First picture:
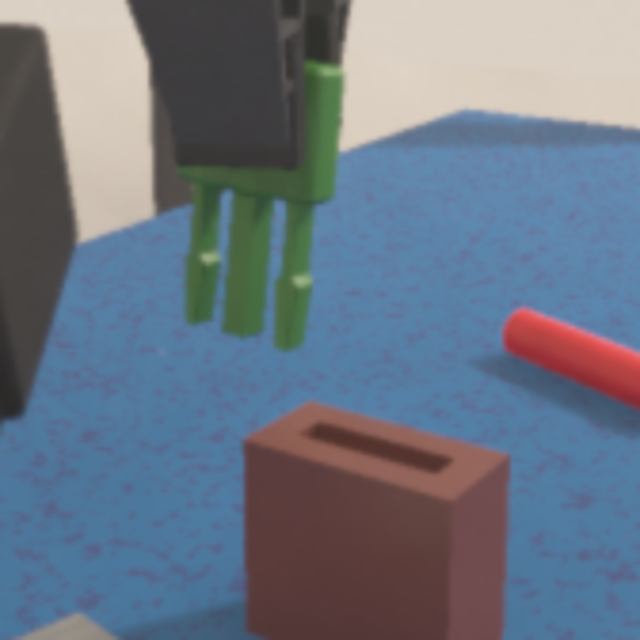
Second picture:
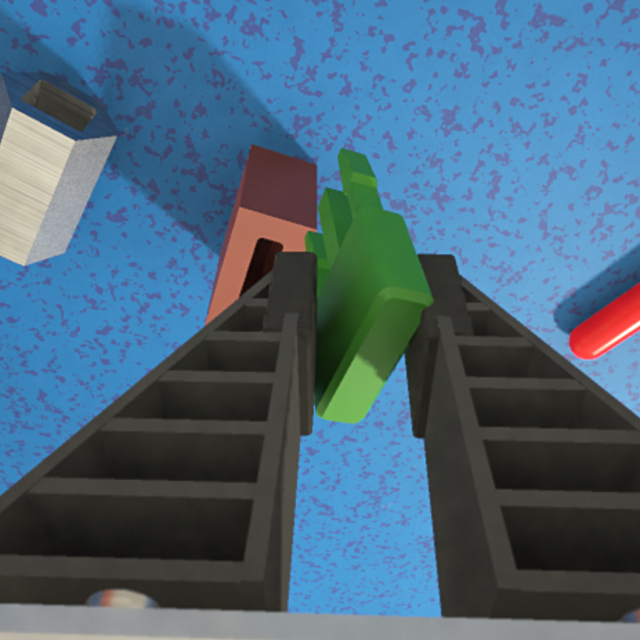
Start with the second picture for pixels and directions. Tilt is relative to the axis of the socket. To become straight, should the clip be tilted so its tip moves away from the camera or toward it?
It should be tilted so its tip moves away from the camera.

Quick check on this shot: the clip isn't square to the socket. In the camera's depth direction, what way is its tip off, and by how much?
Toward the camera, 3°

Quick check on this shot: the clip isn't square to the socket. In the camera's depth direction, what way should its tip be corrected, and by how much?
Away from the camera, 3°

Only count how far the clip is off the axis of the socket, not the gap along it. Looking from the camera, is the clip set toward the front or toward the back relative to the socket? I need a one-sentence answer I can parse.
It is set toward the front.

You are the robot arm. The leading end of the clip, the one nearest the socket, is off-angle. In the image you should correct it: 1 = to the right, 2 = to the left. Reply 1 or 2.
1

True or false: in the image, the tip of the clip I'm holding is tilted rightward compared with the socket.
False

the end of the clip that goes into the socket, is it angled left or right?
left

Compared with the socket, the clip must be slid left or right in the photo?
Left

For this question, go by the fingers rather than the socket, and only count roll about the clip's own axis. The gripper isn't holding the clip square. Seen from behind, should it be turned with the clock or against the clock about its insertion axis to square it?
It should be turned against the clock.
